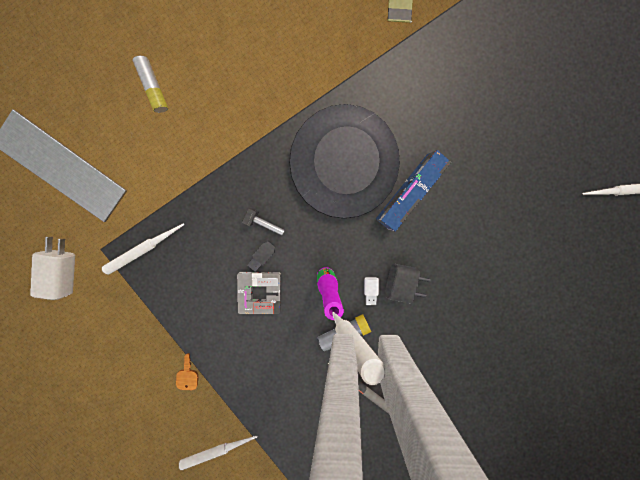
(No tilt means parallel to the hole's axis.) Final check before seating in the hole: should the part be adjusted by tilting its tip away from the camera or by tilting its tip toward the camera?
It should be adjusted by tilting its tip 8.1° toward the camera.

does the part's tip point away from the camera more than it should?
yes

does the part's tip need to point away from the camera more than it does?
no

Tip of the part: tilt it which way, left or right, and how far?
6.4° to the right

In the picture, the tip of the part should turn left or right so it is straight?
right

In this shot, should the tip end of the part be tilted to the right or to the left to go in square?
It should be tilted to the right.
